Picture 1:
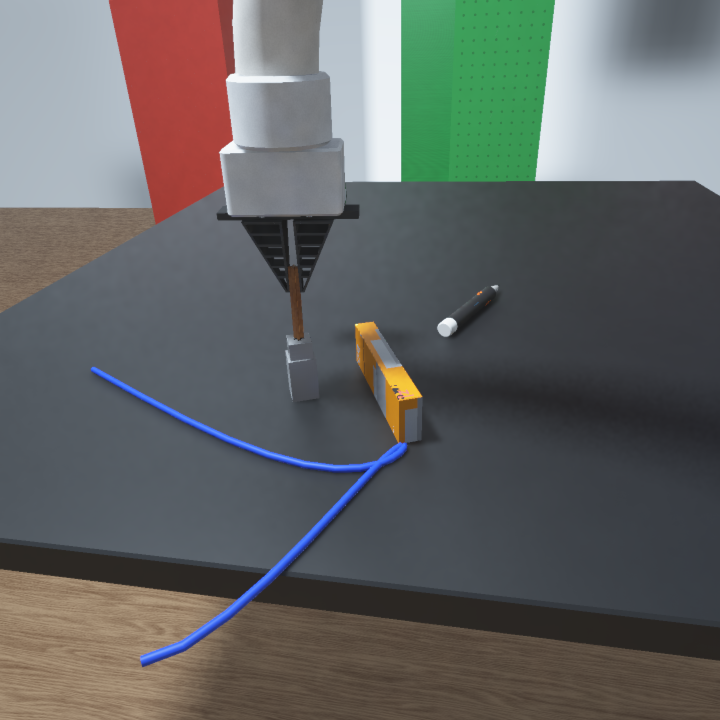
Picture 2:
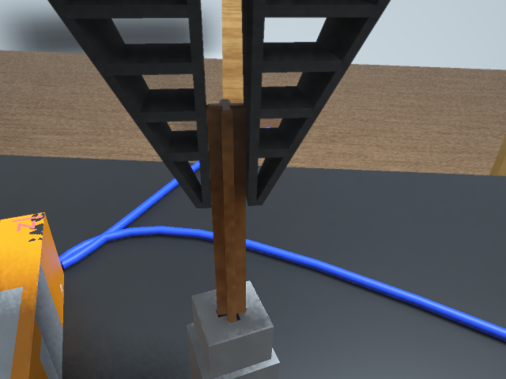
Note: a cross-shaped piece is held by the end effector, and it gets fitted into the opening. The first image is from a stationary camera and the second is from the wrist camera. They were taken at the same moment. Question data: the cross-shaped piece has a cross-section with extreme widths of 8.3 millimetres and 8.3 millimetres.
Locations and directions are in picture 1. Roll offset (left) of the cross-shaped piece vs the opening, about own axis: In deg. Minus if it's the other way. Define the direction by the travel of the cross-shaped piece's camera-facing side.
15
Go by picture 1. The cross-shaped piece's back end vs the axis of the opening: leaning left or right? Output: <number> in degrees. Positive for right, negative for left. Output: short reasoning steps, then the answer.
Leading end at [298, 337]
50 mm back along its center line: [294, 281]
If it were straight, that would be at [293, 281]
The difference has a component of 0.9 px right
At about 1.26 px/mm, that's 0.9 / 1.26 = 0.7 mm
Its back end leans asin(0.7 / 50) = 1° that way, so its leading end points left
Answer: 1
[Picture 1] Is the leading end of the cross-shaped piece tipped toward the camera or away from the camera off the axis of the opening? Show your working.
If it were straight, the cross-shaped piece would be seen about 64° from end-on
It's seen about 63° from end-on
Its back end leans 64 - 63 = 1° toward the camera, so its leading end points away from the camera
Answer: away
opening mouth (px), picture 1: [298, 338]
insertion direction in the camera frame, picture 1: [0.04, 0.87, 0.48]
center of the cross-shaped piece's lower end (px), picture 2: [231, 311]
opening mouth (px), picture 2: [231, 309]
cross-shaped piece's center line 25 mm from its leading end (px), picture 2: [229, 245]
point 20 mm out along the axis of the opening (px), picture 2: [231, 259]
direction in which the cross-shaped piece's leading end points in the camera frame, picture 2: [-0.01, 0.86, 0.51]
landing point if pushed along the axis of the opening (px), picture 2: [231, 312]
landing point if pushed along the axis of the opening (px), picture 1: [299, 337]
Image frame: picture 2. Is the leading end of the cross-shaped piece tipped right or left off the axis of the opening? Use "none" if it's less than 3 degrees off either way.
none
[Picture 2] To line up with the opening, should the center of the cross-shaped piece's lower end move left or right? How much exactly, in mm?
0.1 mm left
